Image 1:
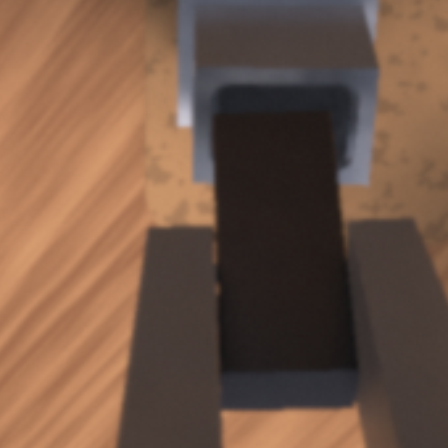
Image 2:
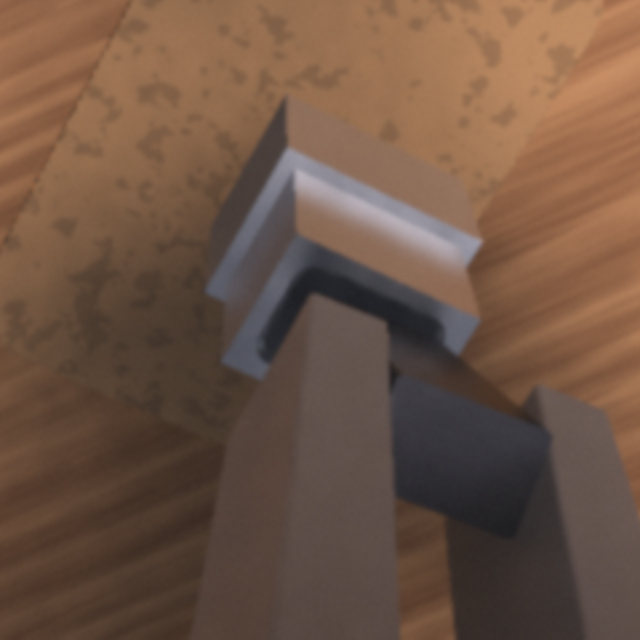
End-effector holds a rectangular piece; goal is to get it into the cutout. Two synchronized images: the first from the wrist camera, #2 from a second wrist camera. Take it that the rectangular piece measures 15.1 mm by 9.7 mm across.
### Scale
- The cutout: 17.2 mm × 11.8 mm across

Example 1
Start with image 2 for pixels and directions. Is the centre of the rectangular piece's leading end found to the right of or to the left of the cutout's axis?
Right
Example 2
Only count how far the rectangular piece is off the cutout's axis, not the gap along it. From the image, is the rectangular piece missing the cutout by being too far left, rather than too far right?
No
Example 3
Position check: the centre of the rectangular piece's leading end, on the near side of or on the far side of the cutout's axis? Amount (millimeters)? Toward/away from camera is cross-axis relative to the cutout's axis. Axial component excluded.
Far side, 1.1 mm
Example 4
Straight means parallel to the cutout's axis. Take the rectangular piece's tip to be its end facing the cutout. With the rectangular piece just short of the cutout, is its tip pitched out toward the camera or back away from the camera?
Back away from the camera
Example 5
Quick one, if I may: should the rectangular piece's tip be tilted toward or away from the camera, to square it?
Toward
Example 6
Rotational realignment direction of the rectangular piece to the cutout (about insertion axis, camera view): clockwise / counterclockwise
clockwise
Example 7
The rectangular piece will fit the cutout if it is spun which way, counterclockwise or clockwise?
clockwise
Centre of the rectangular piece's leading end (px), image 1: (271, 134)
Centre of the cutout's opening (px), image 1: (283, 127)
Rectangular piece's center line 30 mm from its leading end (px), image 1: (285, 348)
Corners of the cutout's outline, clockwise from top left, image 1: (218, 88), (353, 89), (346, 165), (216, 164)
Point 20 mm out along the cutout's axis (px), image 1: (295, 222)
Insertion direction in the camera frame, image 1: [0.01, -0.50, 0.87]
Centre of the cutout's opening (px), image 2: (351, 341)
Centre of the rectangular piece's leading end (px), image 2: (365, 357)
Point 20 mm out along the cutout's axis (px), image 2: (362, 451)
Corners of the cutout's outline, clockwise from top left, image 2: (308, 267), (443, 330), (392, 411), (258, 351)
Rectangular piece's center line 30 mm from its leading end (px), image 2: (439, 439)
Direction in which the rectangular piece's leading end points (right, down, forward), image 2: [-0.21, 0.02, 0.98]
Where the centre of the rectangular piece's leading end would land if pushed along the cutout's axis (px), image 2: (363, 348)
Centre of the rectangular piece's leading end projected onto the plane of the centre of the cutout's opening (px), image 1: (270, 126)
